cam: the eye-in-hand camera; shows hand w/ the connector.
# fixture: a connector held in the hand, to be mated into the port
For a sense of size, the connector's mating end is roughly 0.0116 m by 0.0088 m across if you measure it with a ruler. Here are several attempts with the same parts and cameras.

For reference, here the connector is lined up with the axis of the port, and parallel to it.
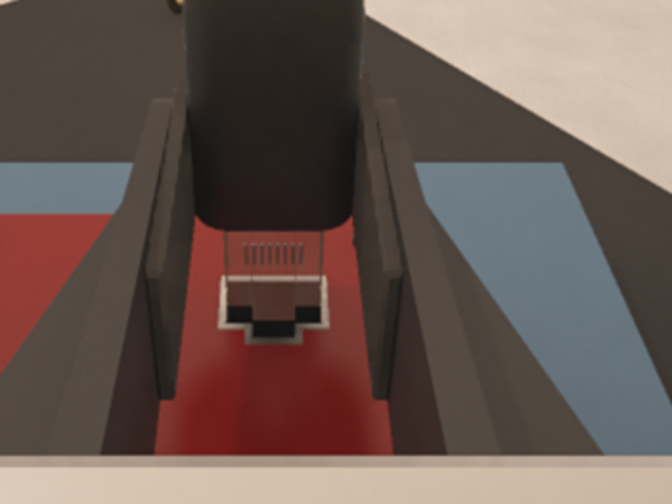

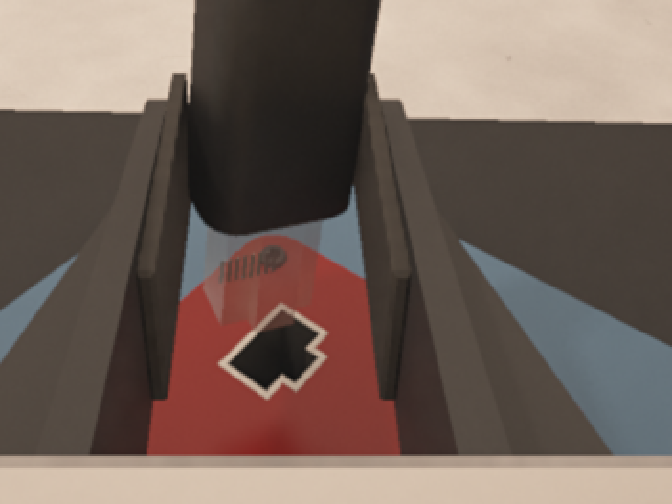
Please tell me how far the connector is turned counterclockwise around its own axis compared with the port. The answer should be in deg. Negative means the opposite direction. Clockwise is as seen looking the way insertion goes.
-29
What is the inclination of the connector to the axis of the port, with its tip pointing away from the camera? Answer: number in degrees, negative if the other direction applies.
-7
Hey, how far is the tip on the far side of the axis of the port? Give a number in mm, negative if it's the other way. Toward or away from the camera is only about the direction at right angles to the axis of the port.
-5.6
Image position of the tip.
[256, 298]
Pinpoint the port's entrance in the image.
[274, 348]
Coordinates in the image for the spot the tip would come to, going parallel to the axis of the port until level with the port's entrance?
[257, 383]
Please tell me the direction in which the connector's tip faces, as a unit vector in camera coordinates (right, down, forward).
[-0.09, 0.90, 0.42]

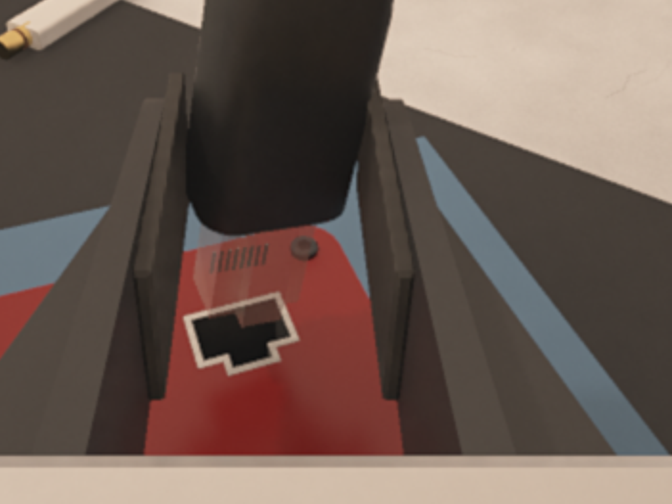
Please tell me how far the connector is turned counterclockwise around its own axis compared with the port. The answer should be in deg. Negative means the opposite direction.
3
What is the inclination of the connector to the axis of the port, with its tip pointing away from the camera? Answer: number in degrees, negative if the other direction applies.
-3
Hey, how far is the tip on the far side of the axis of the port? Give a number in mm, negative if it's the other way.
-3.0
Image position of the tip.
[245, 290]
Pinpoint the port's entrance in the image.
[240, 328]
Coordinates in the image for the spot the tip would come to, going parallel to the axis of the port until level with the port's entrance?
[247, 346]
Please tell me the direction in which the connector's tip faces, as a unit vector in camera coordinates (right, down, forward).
[-0.15, 0.87, 0.47]

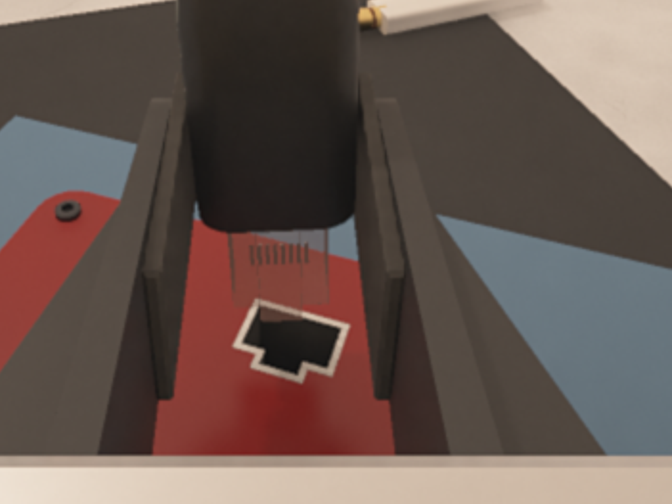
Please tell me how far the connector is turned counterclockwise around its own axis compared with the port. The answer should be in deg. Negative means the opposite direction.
21
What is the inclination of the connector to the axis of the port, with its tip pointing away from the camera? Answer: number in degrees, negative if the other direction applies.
0
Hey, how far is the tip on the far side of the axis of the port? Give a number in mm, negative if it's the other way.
-1.6
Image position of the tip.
[280, 286]
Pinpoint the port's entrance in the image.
[292, 335]
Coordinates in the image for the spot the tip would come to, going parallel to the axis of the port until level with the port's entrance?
[280, 345]
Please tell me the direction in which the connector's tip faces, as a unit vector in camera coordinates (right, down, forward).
[0.04, 0.85, 0.52]

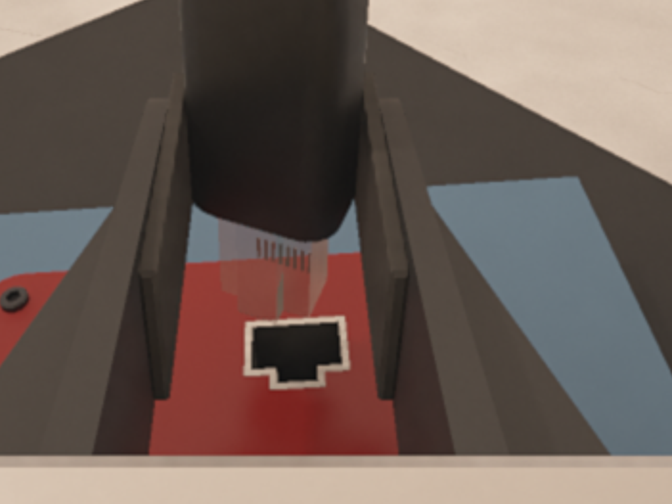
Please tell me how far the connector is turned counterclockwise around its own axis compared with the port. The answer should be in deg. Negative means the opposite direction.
-23
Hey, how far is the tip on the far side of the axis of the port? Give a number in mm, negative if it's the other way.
-0.3
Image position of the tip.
[274, 286]
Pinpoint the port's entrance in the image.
[295, 345]
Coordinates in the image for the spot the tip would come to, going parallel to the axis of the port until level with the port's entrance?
[281, 349]
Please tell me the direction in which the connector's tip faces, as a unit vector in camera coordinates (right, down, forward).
[0.00, 0.85, 0.52]
